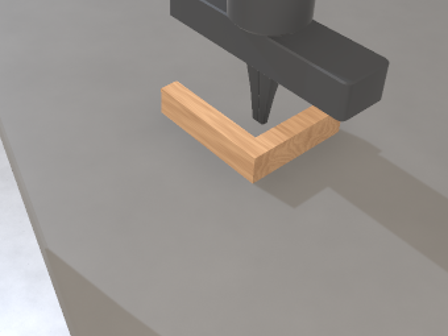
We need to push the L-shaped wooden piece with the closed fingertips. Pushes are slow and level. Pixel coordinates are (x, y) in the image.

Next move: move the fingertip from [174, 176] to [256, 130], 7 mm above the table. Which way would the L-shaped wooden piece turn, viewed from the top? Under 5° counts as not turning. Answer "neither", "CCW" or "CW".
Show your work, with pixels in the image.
In the image, it goes mostly right.
The center of mass is at [248, 131]. Projected to the push's height, it's at [247, 136].
The push's line passes through the center of mass.
Pushing right, through the center of mass, slides it with almost no turn.
Answer: neither
